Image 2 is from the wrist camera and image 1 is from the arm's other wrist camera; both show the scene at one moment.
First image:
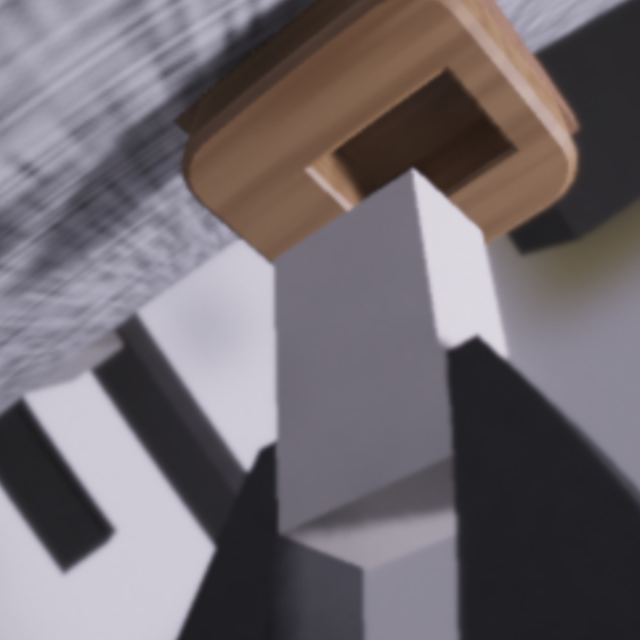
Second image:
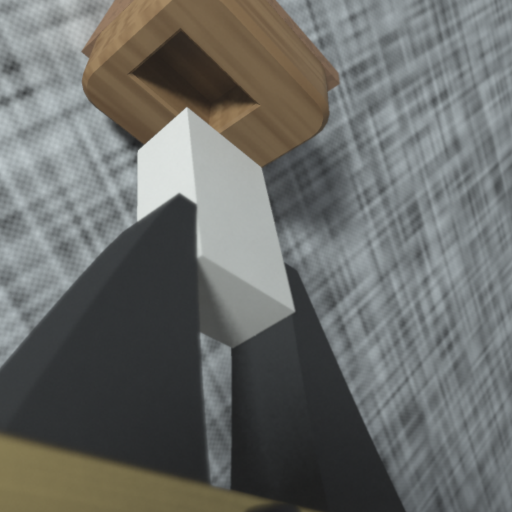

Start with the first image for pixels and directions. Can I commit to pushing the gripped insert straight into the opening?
No. Tilt the gripped insert's rear end 2 deg left and 10 deg towards the camera, pivoting on its tip. Shift the gripped insert 5.5 mm right and 2.2 mm towards the camera. Then guide it straight in.
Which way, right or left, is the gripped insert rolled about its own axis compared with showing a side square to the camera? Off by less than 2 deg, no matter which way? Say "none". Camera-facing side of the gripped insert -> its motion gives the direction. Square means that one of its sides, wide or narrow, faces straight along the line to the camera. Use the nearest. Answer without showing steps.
left
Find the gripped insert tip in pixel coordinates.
[376, 245]
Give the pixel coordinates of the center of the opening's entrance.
[411, 158]
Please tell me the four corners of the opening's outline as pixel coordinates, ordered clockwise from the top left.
[311, 169], [445, 71], [512, 149], [381, 237]
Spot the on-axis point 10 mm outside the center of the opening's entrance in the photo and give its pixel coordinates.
[415, 197]
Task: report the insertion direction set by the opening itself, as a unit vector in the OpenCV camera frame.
[-0.06, -0.71, 0.70]
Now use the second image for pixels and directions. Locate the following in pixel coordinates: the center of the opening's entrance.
[194, 90]
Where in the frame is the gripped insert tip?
[201, 159]
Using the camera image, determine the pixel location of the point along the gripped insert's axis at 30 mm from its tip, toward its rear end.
[214, 268]
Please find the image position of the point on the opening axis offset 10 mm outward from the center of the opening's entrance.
[190, 118]
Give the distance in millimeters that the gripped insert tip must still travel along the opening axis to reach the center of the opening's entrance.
16.9 mm
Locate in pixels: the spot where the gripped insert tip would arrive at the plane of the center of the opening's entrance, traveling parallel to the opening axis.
[208, 109]
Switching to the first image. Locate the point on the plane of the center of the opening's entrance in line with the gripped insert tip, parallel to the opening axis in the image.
[374, 174]
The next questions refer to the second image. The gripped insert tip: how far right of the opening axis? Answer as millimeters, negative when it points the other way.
+3.7
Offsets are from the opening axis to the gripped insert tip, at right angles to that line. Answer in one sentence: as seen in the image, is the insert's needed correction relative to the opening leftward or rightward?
Its needed correction is leftward.
